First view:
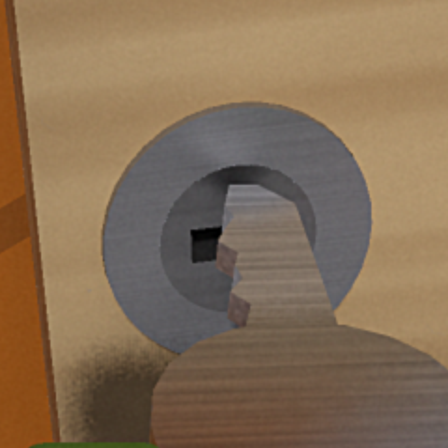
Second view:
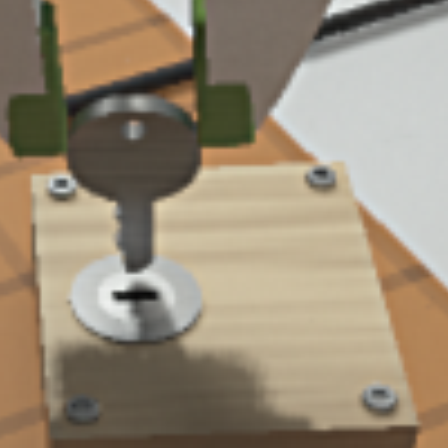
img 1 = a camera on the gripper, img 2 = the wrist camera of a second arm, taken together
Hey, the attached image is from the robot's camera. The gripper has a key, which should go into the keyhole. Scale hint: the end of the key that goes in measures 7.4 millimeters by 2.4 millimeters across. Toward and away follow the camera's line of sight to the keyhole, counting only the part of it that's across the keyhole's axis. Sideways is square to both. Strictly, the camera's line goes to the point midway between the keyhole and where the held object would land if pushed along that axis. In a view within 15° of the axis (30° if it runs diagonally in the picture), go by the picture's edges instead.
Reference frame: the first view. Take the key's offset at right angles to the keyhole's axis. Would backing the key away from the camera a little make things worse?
No
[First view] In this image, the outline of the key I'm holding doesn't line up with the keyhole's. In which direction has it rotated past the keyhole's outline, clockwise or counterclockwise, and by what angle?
Clockwise, 5°.
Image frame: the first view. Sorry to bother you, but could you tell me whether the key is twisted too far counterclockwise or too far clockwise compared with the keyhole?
Clockwise
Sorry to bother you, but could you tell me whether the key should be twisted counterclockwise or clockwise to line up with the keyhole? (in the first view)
Counterclockwise
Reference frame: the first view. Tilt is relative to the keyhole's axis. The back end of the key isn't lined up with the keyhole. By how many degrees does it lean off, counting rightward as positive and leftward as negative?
-5°
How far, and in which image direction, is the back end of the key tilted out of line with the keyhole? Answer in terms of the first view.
5° to the left
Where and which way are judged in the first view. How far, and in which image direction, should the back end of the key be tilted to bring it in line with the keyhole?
5° to the right
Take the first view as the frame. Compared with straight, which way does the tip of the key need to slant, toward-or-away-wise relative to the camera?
Away from the camera
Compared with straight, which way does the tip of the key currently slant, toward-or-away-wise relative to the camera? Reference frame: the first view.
Toward the camera
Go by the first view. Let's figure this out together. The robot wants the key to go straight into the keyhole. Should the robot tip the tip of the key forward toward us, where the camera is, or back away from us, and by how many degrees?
Back away from us, 8 degrees.
